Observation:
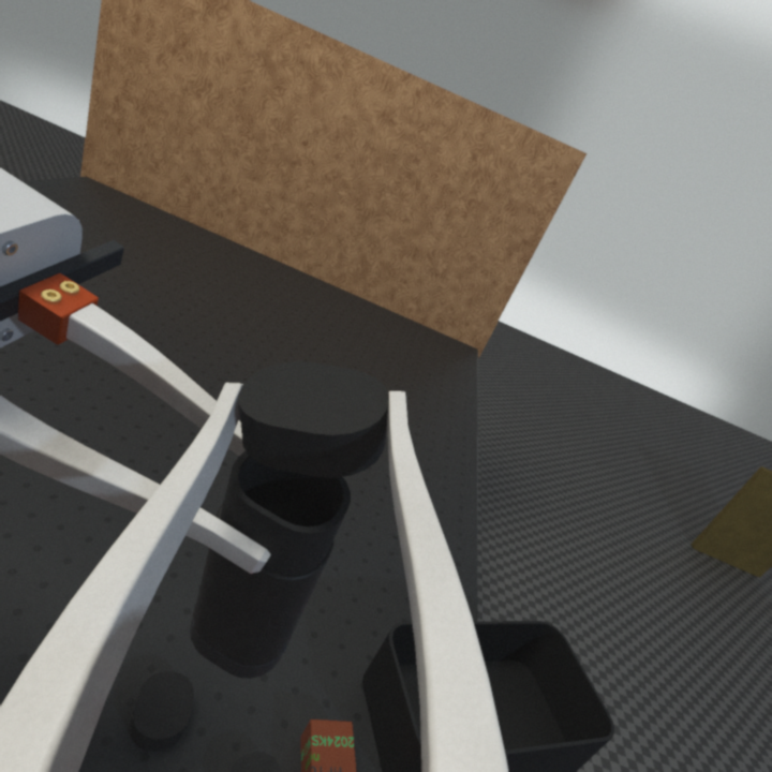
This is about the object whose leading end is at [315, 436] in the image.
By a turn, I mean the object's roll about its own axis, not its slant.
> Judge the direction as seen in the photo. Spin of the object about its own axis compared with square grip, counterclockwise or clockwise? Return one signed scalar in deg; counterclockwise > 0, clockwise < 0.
-13
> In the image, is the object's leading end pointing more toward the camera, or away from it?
Away
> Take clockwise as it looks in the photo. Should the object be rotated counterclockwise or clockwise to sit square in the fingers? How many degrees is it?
Counterclockwise, 13°
